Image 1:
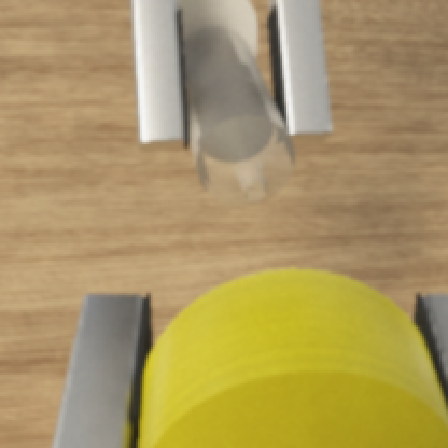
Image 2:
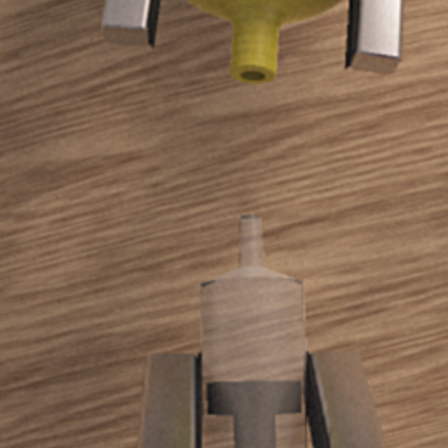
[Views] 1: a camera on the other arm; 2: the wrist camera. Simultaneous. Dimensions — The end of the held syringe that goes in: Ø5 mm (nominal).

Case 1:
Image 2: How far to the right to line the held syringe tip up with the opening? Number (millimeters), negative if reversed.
-1

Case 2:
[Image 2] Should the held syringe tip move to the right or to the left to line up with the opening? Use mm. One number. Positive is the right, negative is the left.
-1

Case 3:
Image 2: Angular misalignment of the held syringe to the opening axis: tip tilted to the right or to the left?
Left

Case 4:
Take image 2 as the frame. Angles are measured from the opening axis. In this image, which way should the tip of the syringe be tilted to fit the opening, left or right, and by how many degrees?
Right, 5 degrees

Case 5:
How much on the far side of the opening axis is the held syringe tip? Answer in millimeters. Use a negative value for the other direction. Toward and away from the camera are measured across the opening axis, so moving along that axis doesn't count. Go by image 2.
-4

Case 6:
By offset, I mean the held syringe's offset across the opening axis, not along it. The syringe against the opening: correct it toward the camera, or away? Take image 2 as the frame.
away
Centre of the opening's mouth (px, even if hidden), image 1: (275, 299)
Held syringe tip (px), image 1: (256, 191)
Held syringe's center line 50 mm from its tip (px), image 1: (223, 93)
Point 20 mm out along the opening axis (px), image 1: (266, 237)
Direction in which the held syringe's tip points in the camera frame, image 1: [0.12, 0.52, -0.85]
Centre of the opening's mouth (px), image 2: (252, 76)
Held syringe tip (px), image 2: (250, 216)
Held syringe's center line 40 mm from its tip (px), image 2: (254, 428)
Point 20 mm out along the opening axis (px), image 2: (246, 168)
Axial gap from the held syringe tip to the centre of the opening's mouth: 30 mm
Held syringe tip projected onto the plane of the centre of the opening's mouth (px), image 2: (260, 69)
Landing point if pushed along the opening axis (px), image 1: (267, 280)
